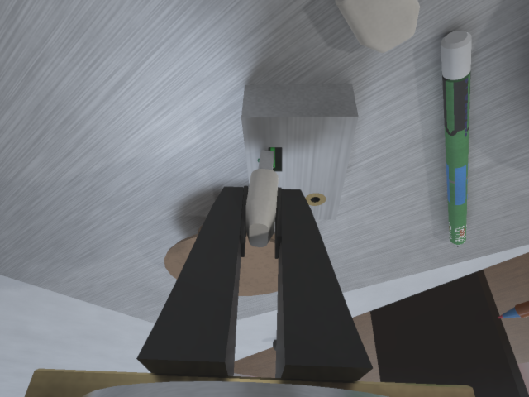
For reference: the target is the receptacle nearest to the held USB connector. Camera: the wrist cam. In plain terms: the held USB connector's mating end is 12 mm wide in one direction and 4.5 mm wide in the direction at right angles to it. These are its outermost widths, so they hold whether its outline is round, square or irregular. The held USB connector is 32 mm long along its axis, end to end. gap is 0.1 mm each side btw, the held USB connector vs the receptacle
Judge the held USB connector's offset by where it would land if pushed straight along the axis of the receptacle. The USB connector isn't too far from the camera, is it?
Yes, it is.
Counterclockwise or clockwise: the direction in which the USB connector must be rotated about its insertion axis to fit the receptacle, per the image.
counterclockwise
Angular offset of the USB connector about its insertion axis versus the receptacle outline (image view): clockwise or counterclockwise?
clockwise
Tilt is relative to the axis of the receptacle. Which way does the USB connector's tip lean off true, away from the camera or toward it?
Away
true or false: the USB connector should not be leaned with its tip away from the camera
true
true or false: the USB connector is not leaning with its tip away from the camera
false
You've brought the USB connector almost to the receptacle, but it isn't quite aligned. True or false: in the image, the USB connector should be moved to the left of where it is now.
False
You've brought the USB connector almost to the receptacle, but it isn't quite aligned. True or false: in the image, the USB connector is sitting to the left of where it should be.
True
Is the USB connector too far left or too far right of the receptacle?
left
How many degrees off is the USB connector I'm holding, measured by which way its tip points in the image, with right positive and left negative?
2.6°
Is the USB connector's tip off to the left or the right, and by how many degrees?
The right, 2.6°
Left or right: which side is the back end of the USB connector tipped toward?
Left
